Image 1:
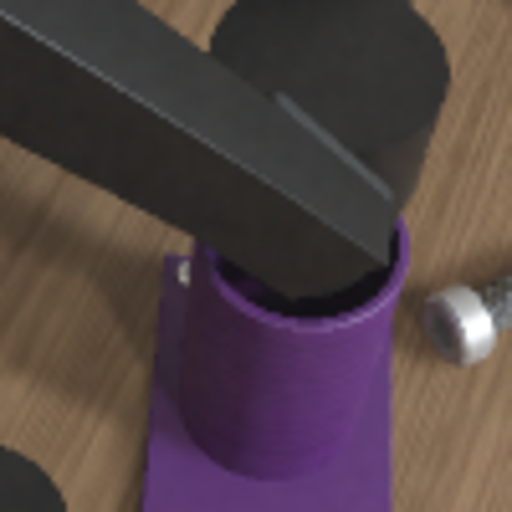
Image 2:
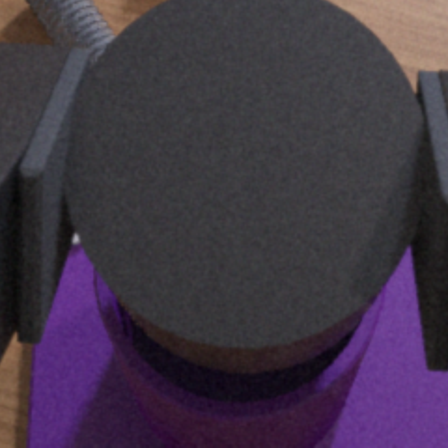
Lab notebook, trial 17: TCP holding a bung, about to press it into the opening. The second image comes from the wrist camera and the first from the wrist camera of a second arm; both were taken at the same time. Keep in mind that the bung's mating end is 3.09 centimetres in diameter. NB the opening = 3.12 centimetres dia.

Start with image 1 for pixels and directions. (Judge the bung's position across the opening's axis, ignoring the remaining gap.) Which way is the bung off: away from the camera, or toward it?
toward
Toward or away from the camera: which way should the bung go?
Away from the camera
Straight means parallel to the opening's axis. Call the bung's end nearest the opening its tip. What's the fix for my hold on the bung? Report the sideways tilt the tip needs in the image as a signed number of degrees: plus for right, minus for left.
-2°
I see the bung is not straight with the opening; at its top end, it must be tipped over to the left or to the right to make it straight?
It must be tipped to the right.
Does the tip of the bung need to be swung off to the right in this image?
No.
